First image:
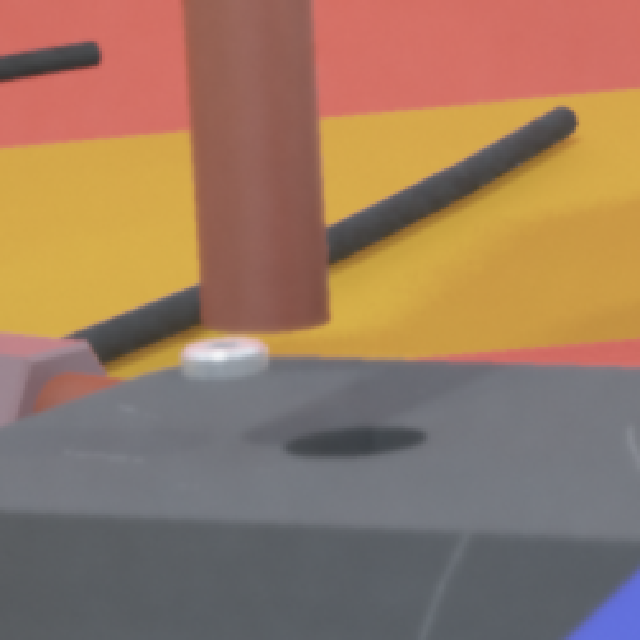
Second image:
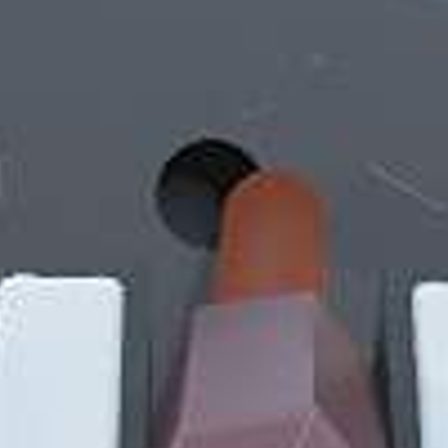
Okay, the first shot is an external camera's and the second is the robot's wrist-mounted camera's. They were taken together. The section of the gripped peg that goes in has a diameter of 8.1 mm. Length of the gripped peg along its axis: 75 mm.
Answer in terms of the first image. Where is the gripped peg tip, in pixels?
(266, 322)

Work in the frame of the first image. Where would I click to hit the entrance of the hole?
(355, 442)

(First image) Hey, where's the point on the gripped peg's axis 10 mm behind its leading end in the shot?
(257, 162)

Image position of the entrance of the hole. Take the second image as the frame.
(210, 195)

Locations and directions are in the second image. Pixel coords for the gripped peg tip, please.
(273, 219)

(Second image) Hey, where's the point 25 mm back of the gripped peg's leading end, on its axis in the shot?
(270, 295)

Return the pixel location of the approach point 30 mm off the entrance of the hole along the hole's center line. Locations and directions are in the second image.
(214, 281)

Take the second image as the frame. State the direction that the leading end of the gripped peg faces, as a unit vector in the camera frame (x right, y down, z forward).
[0.06, -0.42, 0.91]

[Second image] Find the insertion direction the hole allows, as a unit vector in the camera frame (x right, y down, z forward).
[0.02, -0.42, 0.91]

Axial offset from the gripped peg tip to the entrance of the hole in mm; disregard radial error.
8 mm

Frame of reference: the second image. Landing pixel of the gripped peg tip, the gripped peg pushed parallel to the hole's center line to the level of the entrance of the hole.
(270, 199)

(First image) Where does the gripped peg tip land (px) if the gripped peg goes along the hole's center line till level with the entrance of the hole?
(279, 444)

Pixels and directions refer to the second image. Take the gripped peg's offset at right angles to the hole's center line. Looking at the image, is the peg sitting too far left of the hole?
No

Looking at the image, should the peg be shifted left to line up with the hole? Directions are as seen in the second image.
Yes

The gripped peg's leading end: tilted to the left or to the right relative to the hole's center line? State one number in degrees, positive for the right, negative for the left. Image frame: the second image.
2.3

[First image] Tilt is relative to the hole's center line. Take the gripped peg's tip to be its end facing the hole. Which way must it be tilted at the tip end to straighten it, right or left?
right
